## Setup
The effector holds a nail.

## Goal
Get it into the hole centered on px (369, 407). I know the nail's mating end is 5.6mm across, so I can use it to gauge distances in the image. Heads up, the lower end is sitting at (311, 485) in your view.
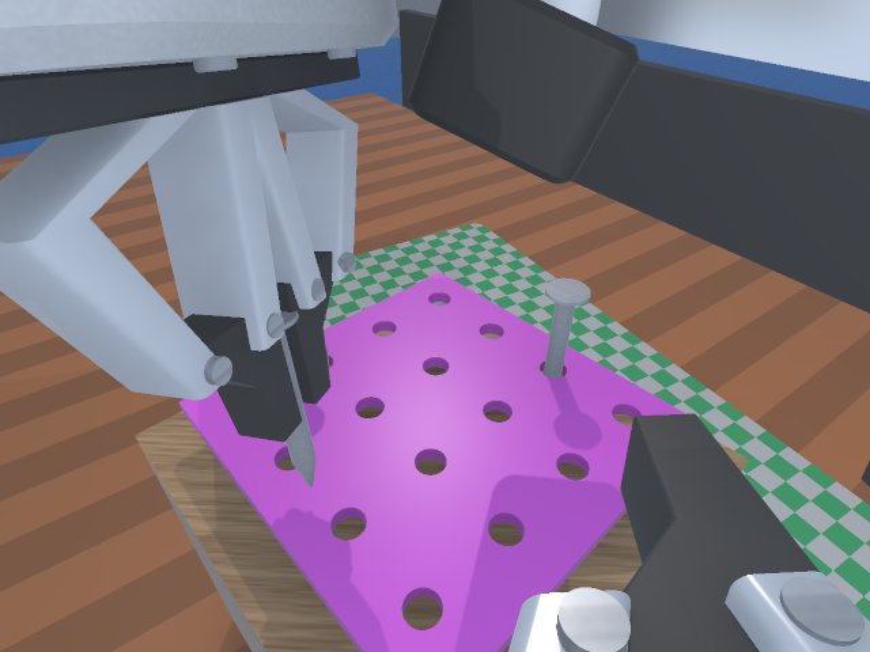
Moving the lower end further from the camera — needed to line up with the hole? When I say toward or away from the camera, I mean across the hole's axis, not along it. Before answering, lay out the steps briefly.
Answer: Lower end at (311, 485), hole at (369, 407)
Gap along the axis ≈ 4.6 mm
Pushed straight in, it lands at (314, 497)
Its miss has a component of 76.2 px nearer to the camera
Scale that way ≈ 2.97 px/mm
Offset = 76.2 / 2.97 = 25.7 mm
Answer: Yes
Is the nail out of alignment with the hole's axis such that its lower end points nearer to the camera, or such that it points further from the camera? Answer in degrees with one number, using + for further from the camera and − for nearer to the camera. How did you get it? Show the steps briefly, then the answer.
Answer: If it were straight, the nail would be seen about 37° from end-on
It's seen about 48° from end-on
Its top leans 48 - 37 = 11° further from the camera, so its lower end points nearer to the camera
Answer: -11
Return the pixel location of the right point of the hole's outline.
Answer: (384, 404)
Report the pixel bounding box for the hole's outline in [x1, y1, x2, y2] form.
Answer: [355, 396, 384, 418]
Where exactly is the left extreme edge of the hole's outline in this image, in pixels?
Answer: (355, 410)
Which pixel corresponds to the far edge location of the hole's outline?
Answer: (367, 397)
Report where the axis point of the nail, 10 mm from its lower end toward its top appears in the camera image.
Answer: (302, 453)
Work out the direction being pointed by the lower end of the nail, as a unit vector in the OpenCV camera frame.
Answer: [0.09, 0.88, 0.46]
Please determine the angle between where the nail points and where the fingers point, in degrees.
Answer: 0
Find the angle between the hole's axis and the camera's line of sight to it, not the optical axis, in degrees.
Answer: 44
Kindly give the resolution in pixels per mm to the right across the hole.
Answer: 3.5
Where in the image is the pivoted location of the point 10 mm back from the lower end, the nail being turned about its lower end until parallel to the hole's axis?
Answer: (305, 459)
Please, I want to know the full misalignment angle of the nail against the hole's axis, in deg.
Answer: 12
